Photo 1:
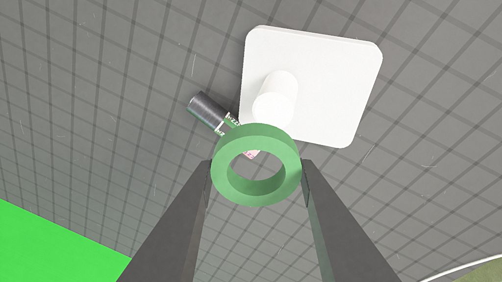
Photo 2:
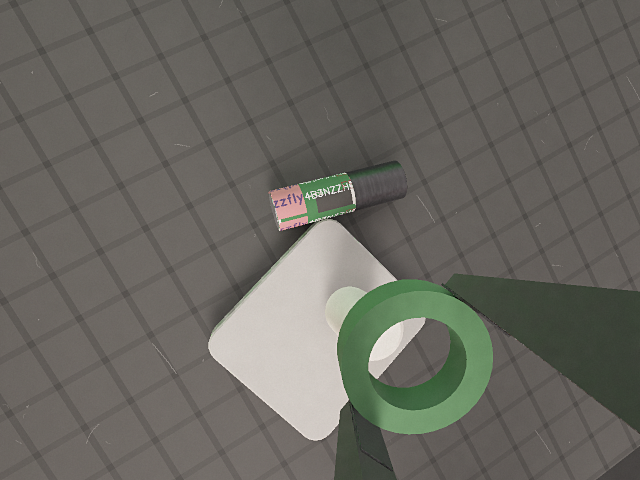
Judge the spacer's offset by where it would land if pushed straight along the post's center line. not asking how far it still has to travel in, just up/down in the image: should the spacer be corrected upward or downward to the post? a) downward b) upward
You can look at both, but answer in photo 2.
a
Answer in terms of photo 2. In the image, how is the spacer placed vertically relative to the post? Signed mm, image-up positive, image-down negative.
+5.4 mm
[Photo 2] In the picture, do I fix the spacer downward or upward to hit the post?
Fix it downward in the picture.
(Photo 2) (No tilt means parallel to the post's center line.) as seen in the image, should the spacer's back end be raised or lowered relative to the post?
it should be raised.
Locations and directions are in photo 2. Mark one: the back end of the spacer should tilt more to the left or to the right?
right
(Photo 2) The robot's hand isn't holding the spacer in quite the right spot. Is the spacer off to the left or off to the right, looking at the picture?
It's off to the left.
